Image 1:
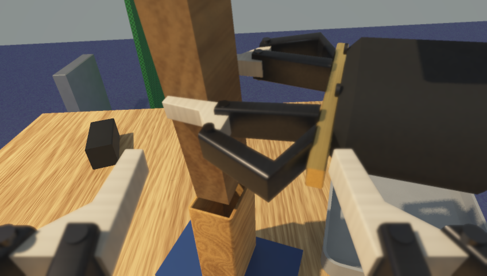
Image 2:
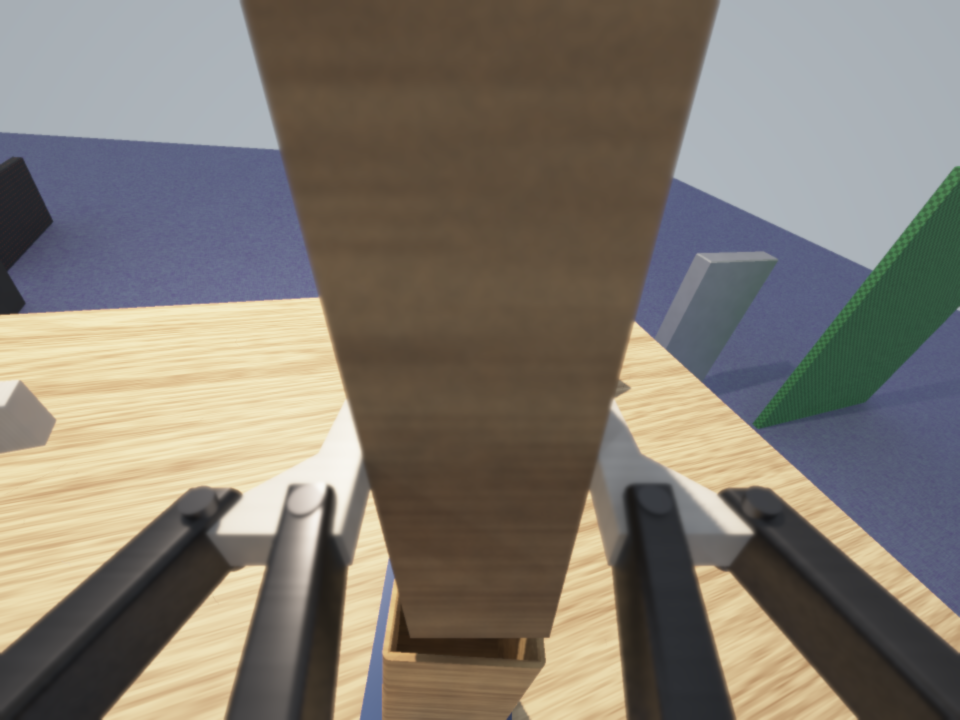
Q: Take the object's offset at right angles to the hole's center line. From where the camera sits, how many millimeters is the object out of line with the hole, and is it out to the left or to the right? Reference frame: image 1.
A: 1.3 mm, to the right

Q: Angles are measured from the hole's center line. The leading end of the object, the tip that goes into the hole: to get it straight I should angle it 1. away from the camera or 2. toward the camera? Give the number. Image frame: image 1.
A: 2

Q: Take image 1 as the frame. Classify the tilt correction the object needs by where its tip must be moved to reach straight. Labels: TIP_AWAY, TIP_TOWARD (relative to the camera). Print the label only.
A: TIP_TOWARD

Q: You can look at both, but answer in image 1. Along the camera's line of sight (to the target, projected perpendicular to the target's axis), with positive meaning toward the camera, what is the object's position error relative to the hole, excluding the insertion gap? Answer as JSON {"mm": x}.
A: {"mm": -2.7}

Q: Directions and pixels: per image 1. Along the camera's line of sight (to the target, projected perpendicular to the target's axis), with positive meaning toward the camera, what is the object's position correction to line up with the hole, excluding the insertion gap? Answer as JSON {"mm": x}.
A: {"mm": 2.7}

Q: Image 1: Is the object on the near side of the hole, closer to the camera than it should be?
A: No

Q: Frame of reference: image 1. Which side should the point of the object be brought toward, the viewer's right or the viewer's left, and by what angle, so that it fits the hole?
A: The viewer's left, 4°

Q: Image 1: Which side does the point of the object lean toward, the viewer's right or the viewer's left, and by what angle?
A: The viewer's right, 4°
